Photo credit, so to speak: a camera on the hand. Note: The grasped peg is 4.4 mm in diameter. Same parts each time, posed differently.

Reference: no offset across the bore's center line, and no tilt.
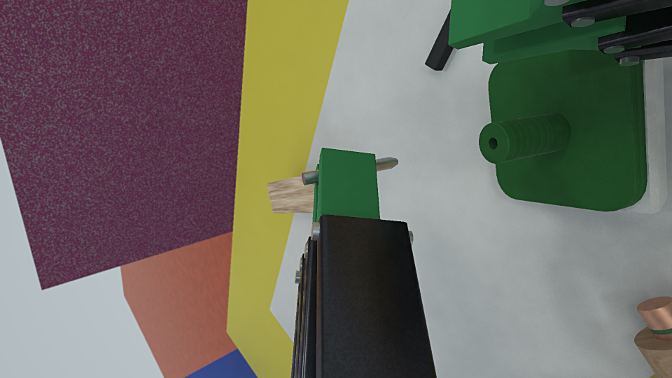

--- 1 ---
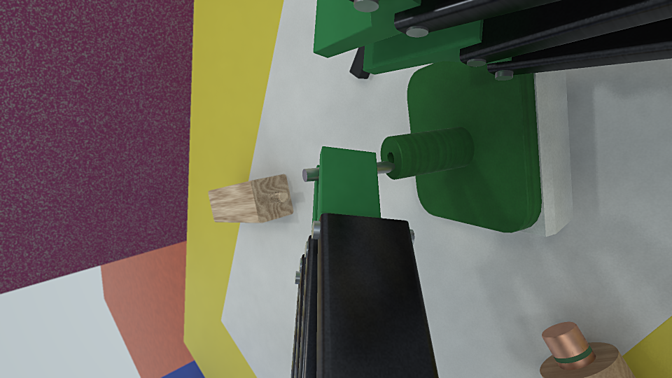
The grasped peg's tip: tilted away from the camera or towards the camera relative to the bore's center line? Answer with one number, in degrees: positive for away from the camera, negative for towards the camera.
6

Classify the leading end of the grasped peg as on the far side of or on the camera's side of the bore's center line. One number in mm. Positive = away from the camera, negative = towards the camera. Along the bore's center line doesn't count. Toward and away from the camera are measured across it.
-2

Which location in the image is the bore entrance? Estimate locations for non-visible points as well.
(390, 158)

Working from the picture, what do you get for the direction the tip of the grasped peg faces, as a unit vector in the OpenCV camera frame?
[0.90, -0.11, 0.42]

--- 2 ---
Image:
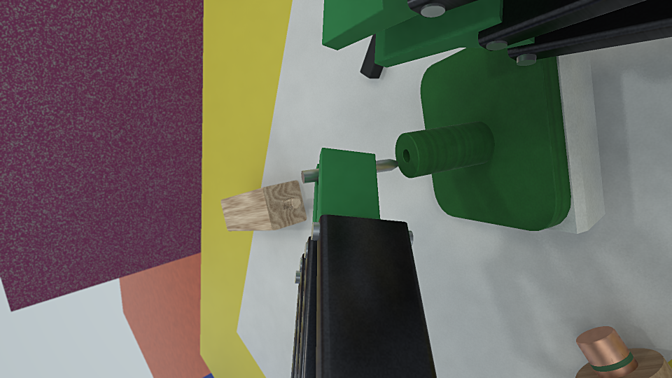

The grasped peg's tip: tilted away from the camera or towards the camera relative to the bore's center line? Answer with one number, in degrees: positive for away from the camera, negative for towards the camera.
0

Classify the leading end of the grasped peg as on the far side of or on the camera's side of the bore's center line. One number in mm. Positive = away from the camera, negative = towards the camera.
3

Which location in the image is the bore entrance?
(405, 156)

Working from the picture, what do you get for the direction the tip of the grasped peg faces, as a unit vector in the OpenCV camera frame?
[0.94, -0.15, 0.29]

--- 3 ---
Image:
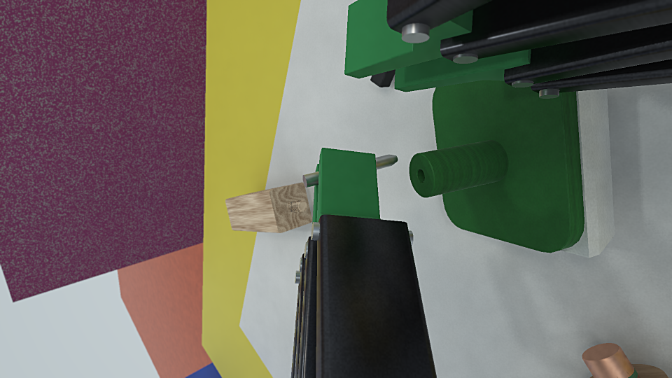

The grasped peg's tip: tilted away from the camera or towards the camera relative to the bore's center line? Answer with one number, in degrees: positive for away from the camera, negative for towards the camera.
1

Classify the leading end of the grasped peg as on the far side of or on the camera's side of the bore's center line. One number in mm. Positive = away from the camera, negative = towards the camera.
4

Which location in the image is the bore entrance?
(420, 175)

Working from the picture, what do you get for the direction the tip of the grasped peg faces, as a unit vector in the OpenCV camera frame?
[0.92, -0.24, 0.31]

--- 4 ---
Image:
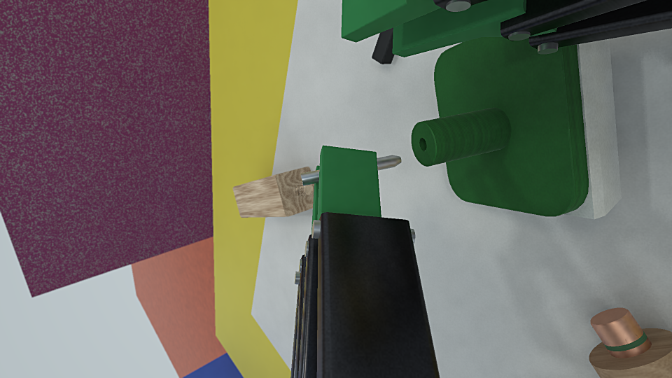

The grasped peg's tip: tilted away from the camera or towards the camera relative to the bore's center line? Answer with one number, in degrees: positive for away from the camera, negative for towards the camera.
-10

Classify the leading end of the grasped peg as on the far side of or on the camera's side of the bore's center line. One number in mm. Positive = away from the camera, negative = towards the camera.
-1

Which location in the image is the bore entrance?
(422, 144)

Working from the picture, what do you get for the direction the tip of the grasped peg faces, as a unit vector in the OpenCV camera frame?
[0.97, -0.20, 0.10]

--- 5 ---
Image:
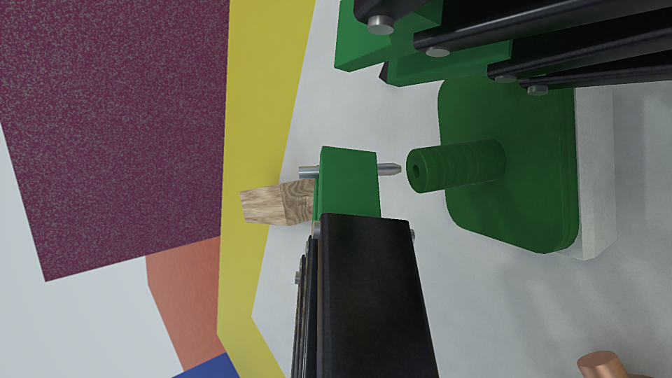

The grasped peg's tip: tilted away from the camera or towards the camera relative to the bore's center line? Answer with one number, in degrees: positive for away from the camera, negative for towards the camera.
-12

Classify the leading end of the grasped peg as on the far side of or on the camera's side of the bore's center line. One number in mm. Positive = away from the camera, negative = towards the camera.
-4

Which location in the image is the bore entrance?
(415, 171)

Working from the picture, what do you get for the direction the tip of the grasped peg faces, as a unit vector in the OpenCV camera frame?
[1.00, -0.04, 0.02]

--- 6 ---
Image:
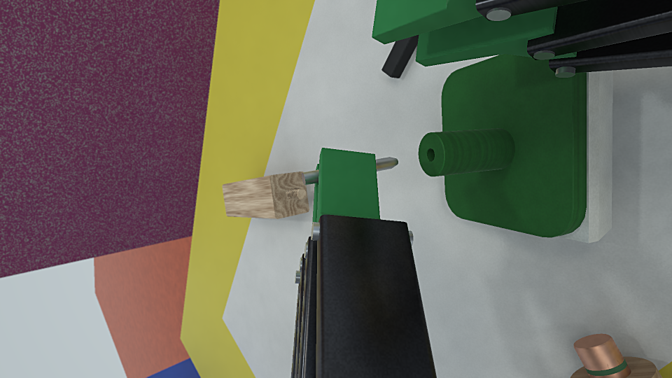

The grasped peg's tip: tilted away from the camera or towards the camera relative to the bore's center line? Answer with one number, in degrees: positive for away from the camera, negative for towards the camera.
-2

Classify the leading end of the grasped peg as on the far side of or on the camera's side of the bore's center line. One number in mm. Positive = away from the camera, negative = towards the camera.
2

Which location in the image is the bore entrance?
(430, 154)

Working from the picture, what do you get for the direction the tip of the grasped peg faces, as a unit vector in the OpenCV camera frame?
[0.94, -0.19, 0.29]

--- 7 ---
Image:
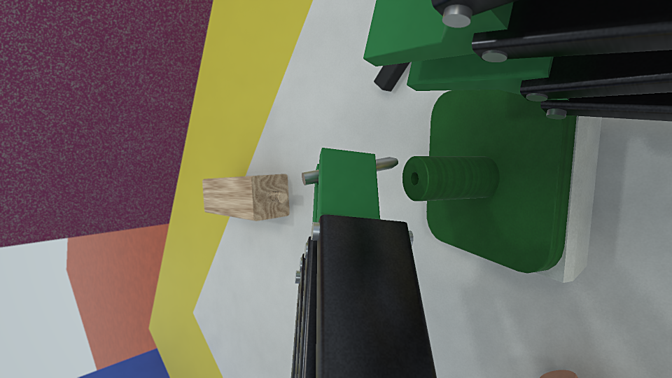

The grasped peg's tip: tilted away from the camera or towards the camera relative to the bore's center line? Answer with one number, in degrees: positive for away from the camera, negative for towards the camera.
-4

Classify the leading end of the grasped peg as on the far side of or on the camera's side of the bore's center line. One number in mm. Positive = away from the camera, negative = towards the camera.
4

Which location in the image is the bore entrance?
(414, 178)

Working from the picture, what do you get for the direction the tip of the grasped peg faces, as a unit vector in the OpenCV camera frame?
[0.94, -0.19, 0.29]
